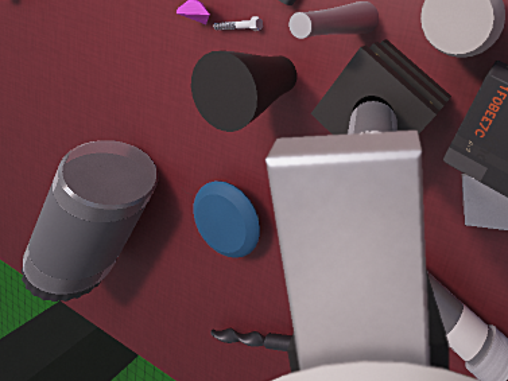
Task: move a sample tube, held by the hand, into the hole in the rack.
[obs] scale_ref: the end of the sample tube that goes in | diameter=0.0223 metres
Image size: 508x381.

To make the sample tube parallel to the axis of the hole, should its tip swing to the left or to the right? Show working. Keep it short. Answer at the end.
Tip at (373, 122)
10 mm back along its center line: (373, 131)
If it were straight, that would be at (365, 128)
The difference has a component of 7.3 px to the right
At about 2.05 px/mm, that's 7.3 / 2.05 = 3.6 mm
Its back end leans asin(3.6 / 10) = 21° that way, so its tip points to the left
=> Right
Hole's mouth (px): (373, 118)
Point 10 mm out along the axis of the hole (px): (365, 124)
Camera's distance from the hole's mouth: 20.0 cm
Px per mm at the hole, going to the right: 1.9
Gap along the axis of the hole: 6.2 mm
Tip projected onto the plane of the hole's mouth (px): (378, 118)
